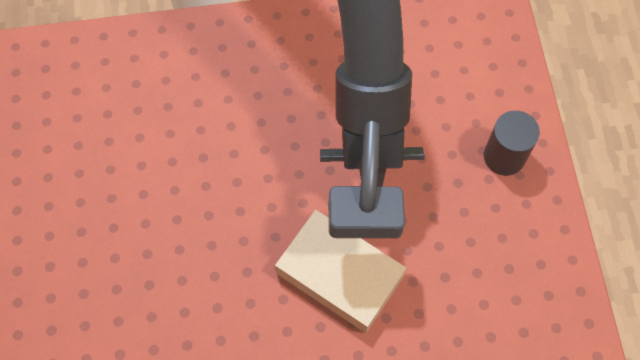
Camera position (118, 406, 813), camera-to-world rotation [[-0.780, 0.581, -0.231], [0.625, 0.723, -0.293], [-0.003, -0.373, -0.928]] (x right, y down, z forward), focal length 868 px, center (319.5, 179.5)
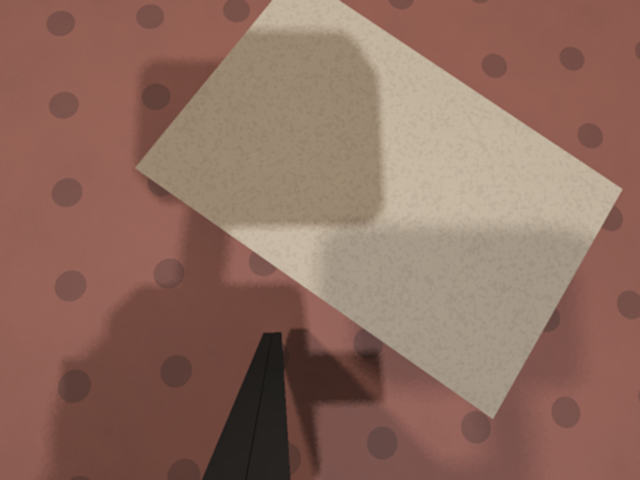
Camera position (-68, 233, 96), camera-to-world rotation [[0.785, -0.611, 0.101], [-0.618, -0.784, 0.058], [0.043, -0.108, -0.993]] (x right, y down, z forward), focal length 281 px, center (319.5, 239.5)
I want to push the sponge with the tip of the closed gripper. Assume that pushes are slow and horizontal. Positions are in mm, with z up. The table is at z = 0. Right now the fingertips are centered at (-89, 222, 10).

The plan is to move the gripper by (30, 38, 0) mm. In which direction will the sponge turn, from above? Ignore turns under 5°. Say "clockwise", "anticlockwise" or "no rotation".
clockwise
